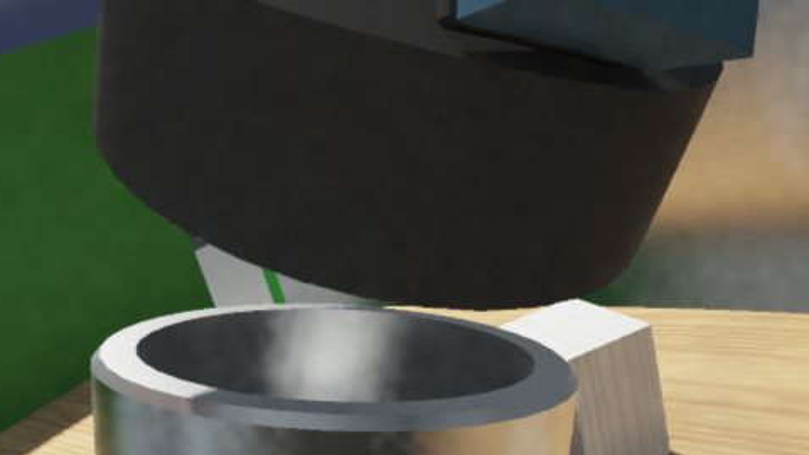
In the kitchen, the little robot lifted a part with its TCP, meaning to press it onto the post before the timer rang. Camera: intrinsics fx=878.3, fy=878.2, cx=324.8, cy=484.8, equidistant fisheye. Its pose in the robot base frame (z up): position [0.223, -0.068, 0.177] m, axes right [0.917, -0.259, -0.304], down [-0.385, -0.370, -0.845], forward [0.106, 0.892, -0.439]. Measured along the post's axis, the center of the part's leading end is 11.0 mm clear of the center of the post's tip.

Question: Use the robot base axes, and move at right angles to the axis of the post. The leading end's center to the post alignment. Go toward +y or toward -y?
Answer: -y
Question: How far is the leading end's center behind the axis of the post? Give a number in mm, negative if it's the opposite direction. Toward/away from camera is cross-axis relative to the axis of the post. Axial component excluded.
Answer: 5.8
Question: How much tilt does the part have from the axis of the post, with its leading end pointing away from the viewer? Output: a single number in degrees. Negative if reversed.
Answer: 27
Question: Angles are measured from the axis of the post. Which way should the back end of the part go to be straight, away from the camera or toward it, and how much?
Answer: Away from the camera, 27 degrees.
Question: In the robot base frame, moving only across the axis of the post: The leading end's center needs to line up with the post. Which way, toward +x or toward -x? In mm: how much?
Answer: -x, 3.2 mm
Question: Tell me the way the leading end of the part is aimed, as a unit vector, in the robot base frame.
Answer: [-0.34, 0.48, -0.81]
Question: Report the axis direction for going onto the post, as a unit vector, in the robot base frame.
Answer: [-0.35, 0.00, -0.94]
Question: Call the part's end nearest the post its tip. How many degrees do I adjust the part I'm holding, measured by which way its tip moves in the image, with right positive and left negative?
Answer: 10°
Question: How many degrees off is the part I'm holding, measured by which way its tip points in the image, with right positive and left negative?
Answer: -10°
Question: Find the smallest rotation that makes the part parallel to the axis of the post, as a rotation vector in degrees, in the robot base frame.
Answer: [-27, -2, 10]
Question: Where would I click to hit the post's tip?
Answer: (335, 345)
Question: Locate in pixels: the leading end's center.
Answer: (376, 138)
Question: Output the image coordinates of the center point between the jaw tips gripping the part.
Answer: (388, 92)
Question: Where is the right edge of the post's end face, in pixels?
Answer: (563, 358)
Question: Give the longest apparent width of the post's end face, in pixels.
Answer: 469 px
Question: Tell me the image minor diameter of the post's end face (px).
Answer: 110 px
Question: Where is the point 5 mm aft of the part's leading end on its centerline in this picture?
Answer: (396, 60)
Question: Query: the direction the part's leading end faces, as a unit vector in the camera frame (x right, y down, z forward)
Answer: [-0.19, 0.64, 0.75]
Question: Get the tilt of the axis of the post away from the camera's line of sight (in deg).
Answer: 77°
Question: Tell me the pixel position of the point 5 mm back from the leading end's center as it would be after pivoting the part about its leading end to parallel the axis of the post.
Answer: (380, 53)
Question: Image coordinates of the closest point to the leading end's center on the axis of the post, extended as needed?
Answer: (344, 135)
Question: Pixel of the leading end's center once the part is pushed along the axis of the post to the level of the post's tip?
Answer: (367, 325)
